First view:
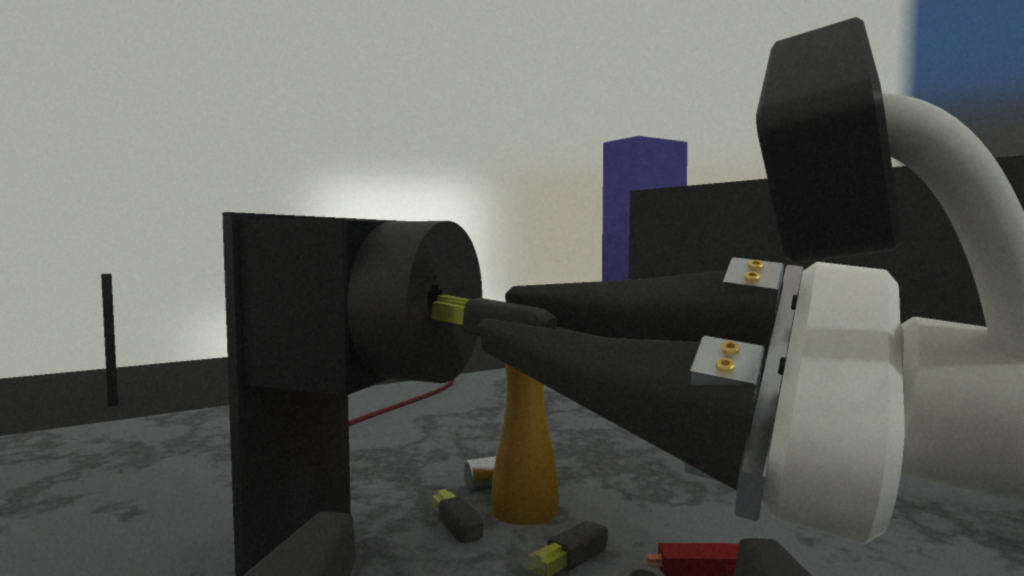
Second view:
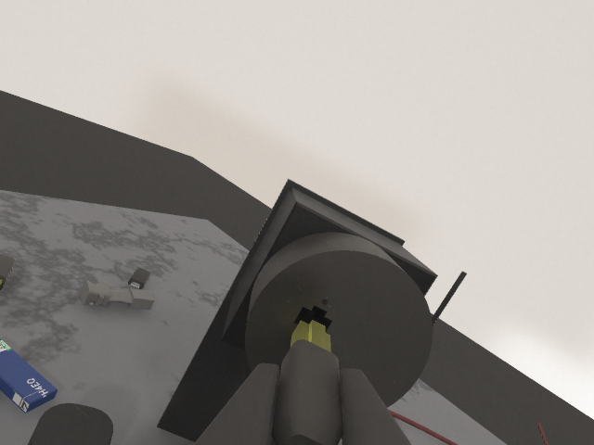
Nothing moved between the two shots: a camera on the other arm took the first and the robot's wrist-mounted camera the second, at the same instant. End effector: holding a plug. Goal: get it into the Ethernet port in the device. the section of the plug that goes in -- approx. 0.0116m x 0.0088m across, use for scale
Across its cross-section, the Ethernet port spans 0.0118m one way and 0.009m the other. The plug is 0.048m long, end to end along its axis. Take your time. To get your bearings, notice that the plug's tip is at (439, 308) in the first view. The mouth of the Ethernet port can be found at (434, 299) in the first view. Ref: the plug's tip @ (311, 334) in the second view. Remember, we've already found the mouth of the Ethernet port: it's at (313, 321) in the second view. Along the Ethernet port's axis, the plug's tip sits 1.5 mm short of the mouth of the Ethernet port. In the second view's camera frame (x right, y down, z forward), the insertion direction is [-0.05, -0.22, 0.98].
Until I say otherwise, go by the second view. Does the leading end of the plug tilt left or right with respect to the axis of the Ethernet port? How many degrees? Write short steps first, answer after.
Leading end at (311, 334)
30 mm back along its center line: (308, 396)
If it were straight, that would be at (321, 389)
The difference has a component of 14.2 px left
At about 3.69 px/mm, that's 14.2 / 3.69 = 3.8 mm
Its rear end leans asin(3.8 / 30) = 7° that way, so its leading end points right
Answer: 7° right
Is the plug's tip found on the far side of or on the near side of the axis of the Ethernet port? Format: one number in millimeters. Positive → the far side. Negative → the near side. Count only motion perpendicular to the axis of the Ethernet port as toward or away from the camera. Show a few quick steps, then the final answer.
The second view: leading end at (311, 334), Ethernet port at (313, 321)
The first view: leading end at (439, 308), Ethernet port at (434, 299)
Let g be the gap along the axis, d the offset away from the second view's camera, and s the offset to the right in the second view
s ≈ -1.6 mm
In the second view it looks 4.0 mm out along the axis: 0.46 g + 0.89 d + 0.01 s = 4.0
In the first view it looks 2.1 mm out along the axis: 0.88 g + 0.34 d + 0.33 s = 2.1
Solving: g = 1.6 mm, d = 3.7 mm
Answer: 3.7
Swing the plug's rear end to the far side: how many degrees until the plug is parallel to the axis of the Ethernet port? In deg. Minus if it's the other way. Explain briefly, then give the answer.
Leading end at (311, 334)
30 mm back along its center line: (308, 396)
If it were straight, that would be at (321, 389)
The difference has a component of 4.2 px to the far side
At about 3.23 px/mm, that's 4.2 / 3.23 = 1.3 mm
Its rear end leans asin(1.3 / 30) = 2° that way, so its leading end points to the near side
Answer: -2
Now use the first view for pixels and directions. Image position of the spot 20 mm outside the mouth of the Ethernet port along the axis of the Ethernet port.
(480, 300)
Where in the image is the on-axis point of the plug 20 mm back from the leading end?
(483, 317)
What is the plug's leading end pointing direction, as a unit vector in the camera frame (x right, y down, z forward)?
[-0.89, -0.15, 0.42]
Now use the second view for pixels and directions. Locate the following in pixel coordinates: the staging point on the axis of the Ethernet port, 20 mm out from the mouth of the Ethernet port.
(320, 353)
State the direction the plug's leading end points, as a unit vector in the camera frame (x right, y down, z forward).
[0.07, -0.28, 0.96]
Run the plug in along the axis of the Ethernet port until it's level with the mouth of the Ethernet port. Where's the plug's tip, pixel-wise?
(310, 332)
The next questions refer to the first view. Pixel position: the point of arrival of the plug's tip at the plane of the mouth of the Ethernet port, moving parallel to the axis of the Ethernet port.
(436, 308)
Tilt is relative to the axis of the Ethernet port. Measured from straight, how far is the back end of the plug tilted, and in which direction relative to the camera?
3°, toward the camera
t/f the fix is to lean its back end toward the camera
false
